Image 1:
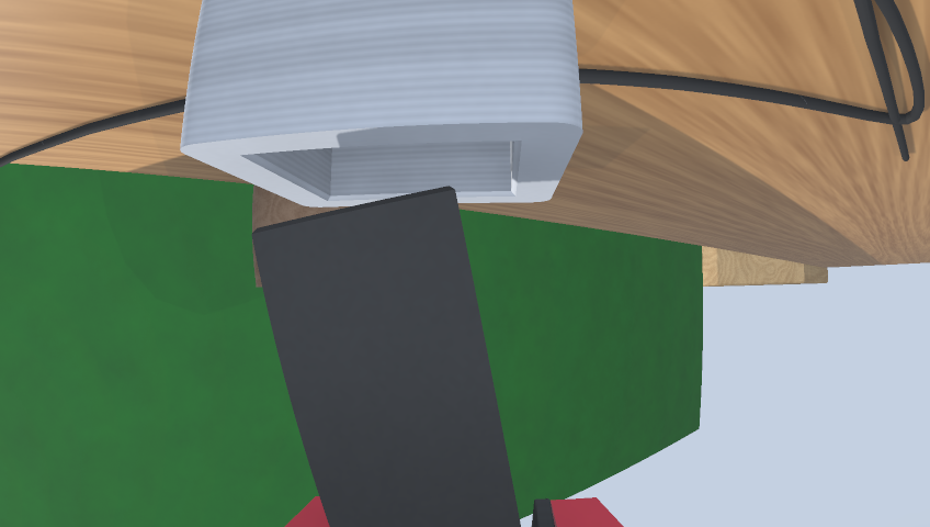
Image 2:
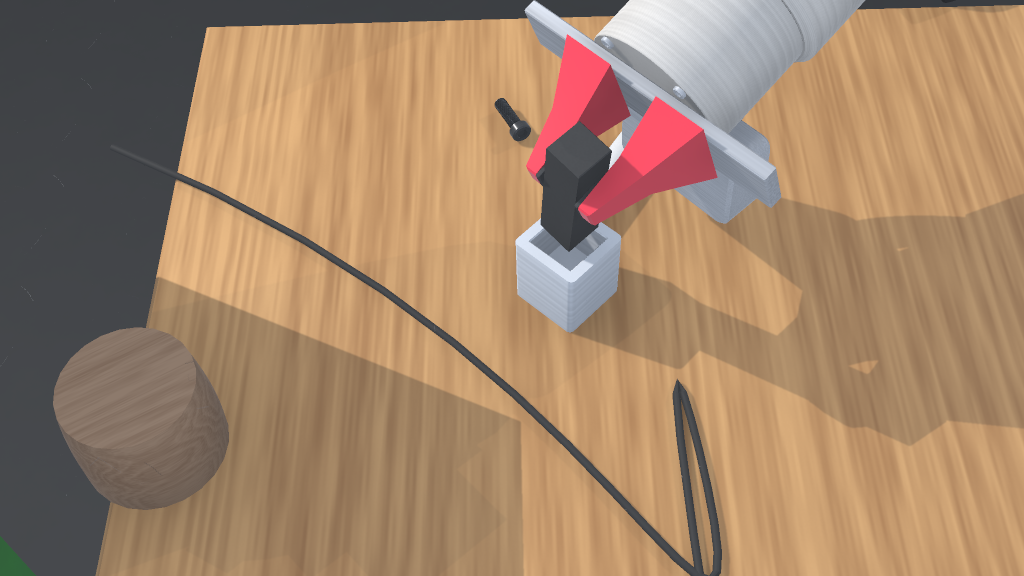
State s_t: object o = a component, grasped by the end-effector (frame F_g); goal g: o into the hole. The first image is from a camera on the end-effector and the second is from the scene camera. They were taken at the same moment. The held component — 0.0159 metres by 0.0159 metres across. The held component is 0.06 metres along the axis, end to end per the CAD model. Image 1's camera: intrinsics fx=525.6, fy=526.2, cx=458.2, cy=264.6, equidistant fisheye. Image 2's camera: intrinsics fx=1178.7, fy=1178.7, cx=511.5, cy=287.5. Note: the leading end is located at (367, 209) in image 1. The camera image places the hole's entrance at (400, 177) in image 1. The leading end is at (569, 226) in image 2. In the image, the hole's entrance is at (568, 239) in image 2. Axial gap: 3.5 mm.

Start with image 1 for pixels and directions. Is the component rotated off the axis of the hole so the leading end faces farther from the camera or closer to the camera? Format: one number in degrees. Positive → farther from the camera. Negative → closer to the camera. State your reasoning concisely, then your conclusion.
If it were straight, the component would be seen about 81° from end-on
It's seen about 86° from end-on
Its tail end leans 86 - 81 = 5° farther from the camera, so its leading end points closer to the camera
Final answer: -5
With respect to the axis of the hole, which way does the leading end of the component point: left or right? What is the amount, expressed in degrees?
left, 12 deg
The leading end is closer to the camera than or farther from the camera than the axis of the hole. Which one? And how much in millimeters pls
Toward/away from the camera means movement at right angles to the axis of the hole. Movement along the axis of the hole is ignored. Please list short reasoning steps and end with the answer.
Image 1: leading end at (367, 209), hole at (400, 177)
Image 2: leading end at (569, 226), hole at (568, 239)
Let g be the gap along the axis, d the offset away from image 1's camera, and s the offset to the right in image 1
s ≈ -3.0 mm
In image 1 it looks 2.9 mm out along the axis: 0.98 g + 0.22 d + 0.01 s = 2.9
In image 2 it looks 0.2 mm across the axis (right is positive): -0.81 d + 0.59 s = 0.2
Solving: g = 3.5 mm, d = -2.4 mm
Final answer: closer, 2.4 mm
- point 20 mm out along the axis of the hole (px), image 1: (400, 391)
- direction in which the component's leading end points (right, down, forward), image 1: [-0.20, -0.98, -0.07]
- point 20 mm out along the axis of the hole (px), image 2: (569, 206)
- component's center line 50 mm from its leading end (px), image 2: (577, 163)
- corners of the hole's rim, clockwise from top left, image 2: (530, 241), (566, 210), (606, 238), (570, 270)
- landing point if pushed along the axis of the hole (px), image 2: (569, 231)
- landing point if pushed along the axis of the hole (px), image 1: (368, 170)
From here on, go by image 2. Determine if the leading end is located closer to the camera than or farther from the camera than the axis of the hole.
farther
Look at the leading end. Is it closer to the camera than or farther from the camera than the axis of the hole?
farther
